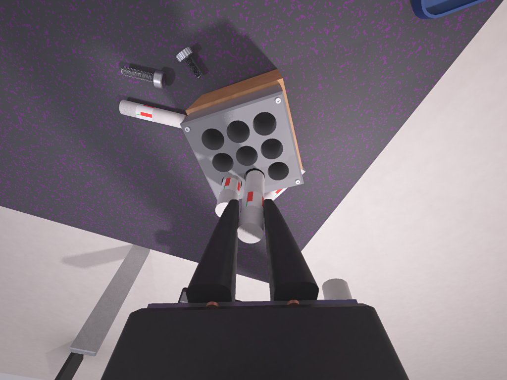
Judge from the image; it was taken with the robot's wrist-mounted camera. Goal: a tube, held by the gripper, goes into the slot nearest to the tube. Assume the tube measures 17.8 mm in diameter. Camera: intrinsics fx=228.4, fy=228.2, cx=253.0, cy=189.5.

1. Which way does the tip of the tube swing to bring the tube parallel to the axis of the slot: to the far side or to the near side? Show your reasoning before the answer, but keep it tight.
Tip at (255, 178)
50 mm back along its center line: (252, 208)
If it were straight, that would be at (254, 210)
The difference has a component of 2.6 px to the near side
At about 1.01 px/mm, that's 2.6 / 1.01 = 2.6 mm
Its tail end leans asin(2.6 / 50) = 3° that way, so its tip points to the far side
Answer: near side
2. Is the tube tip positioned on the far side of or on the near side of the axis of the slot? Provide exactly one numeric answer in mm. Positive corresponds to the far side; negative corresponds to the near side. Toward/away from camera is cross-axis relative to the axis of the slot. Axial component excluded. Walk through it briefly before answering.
Tip at (255, 178), slot at (254, 177)
Gap along the axis ≈ 1.5 mm
Pushed straight in, it lands at (255, 177)
Its miss has a component of 0.1 px to the near side
Scale that way ≈ 0.89 px/mm
Offset = 0.1 / 0.89 = 0.1 mm
Answer: -0.1
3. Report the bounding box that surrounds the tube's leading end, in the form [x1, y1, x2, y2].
[247, 170, 263, 185]
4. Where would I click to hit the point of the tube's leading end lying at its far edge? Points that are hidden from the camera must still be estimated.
(255, 185)
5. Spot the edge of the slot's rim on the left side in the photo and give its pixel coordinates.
(244, 177)
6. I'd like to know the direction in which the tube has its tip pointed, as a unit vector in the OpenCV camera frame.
[0.05, -0.51, 0.86]
